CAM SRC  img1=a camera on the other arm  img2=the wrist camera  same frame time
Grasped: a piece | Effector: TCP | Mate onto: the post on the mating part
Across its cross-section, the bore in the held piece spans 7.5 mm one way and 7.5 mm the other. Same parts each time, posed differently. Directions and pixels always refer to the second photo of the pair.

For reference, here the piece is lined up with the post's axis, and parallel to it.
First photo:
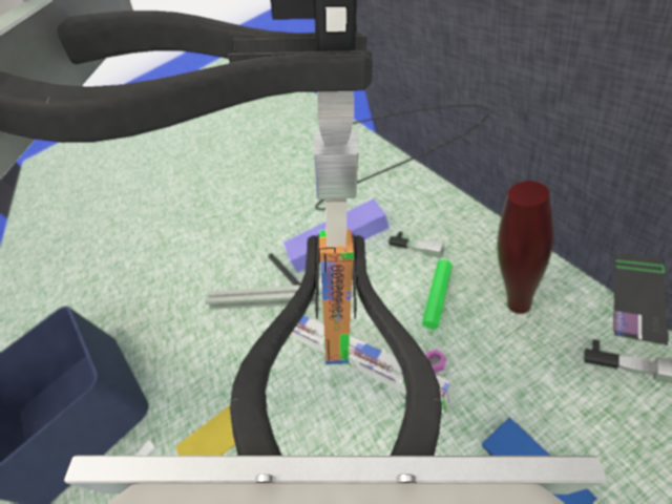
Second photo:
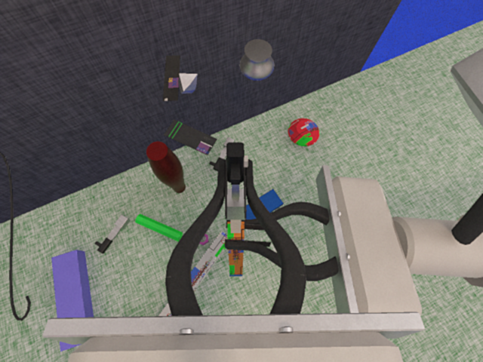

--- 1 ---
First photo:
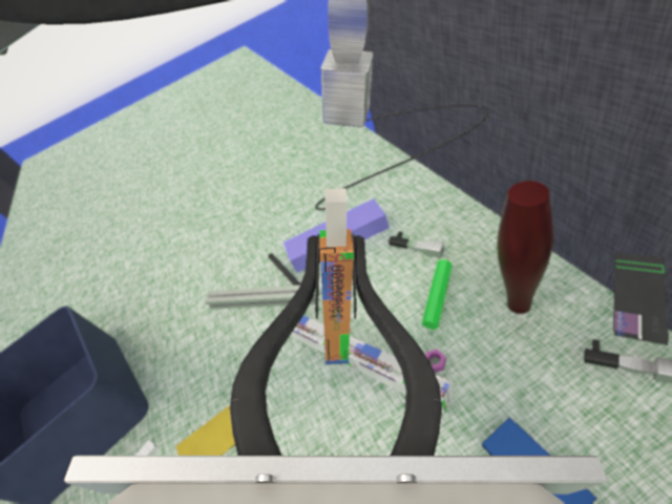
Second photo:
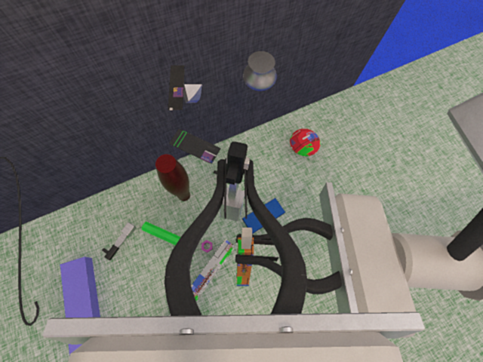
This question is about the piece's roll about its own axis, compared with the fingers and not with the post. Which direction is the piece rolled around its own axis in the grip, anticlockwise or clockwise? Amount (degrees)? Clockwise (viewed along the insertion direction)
13° clockwise

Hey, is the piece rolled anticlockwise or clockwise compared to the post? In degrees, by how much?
13° clockwise

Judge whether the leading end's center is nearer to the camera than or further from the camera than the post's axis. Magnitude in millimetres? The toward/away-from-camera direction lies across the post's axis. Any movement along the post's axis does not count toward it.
3.3 mm further

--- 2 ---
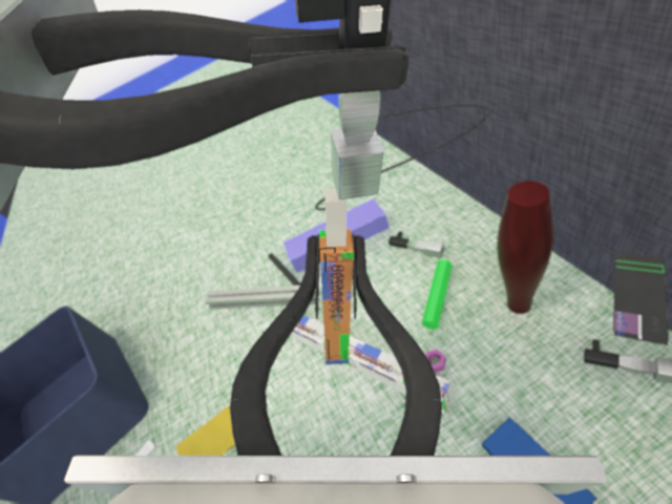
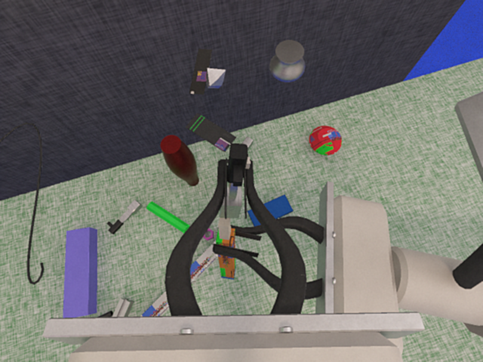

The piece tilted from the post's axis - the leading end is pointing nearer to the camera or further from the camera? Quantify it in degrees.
1° further

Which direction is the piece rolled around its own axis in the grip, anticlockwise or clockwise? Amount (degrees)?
0°

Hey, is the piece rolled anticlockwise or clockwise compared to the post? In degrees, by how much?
9° anticlockwise

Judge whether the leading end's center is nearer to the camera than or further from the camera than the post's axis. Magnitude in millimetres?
5.1 mm further

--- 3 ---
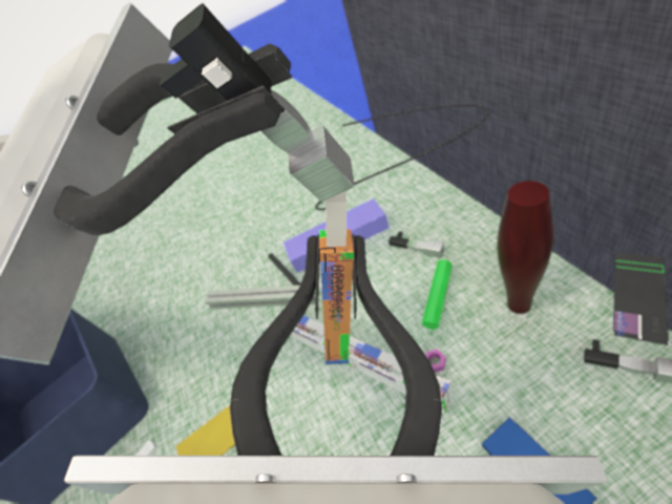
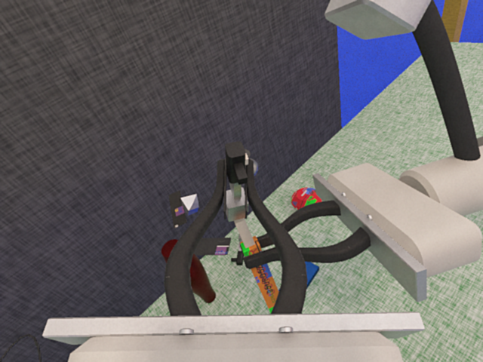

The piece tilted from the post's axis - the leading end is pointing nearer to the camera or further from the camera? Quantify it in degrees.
32° further

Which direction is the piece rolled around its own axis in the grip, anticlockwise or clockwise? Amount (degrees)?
15° anticlockwise

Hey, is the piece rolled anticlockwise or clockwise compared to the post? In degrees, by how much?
1° clockwise

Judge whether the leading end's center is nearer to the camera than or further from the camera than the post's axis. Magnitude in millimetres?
0.0 mm

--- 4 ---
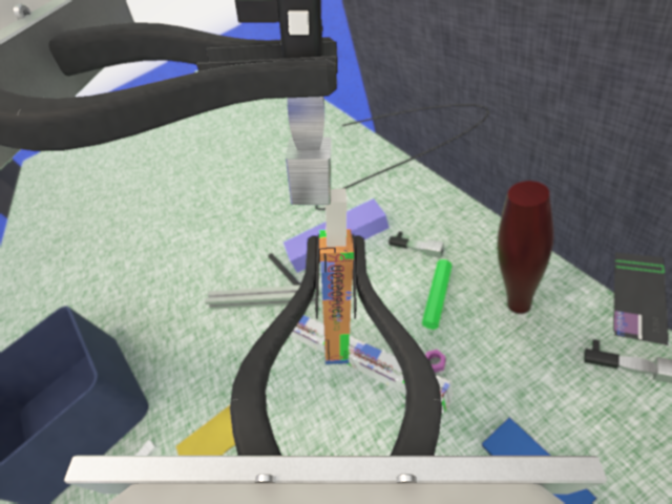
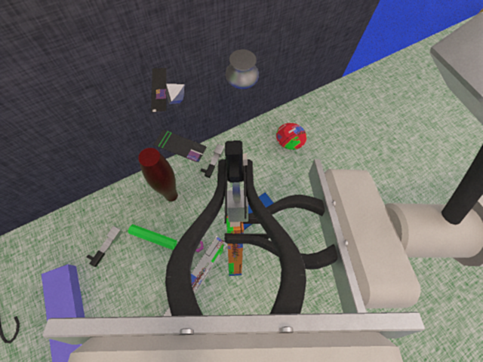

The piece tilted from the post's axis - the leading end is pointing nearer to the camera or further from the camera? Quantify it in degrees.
0°

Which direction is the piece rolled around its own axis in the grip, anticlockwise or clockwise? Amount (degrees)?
0°

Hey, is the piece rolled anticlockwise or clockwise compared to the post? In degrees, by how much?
4° clockwise

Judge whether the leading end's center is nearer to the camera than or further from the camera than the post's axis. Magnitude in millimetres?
7.6 mm nearer
